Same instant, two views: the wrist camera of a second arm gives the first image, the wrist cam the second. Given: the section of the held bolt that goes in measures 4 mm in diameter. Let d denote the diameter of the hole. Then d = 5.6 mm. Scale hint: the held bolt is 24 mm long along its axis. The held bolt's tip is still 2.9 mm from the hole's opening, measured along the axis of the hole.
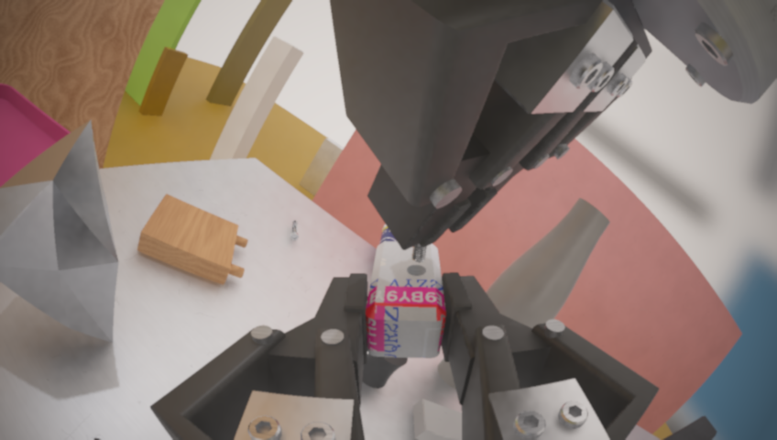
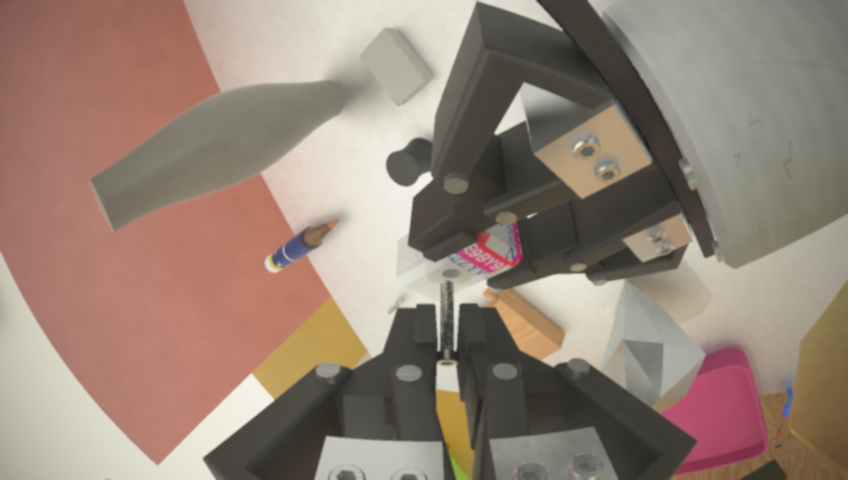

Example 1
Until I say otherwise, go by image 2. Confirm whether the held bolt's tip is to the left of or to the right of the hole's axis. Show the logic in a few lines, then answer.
Tip at (447, 283), hole at (451, 273)
Gap along the axis ≈ 2.9 mm
Pushed straight in, it lands at (446, 274)
Its miss has a component of 4.8 px left
Scale that way ≈ 3.41 px/mm
Offset = 4.8 / 3.41 = 1.4 mm
=> Left
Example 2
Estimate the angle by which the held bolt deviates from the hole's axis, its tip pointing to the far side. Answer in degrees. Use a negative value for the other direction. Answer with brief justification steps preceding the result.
If it were straight, the held bolt would be seen about 62° from end-on
It's seen about 59° from end-on
Its rear end leans 62 - 59 = 3° to the near side, so its tip points to the far side
=> 3
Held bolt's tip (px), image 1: (418, 258)
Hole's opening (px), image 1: (416, 270)
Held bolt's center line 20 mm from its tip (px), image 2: (447, 348)
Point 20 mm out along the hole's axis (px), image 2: (454, 338)
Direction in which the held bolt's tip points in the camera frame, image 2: [0.05, -0.77, 0.63]
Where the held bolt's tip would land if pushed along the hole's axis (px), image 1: (417, 267)
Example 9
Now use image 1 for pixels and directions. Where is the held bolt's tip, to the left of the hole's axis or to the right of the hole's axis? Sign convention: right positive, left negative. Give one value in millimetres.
0.3
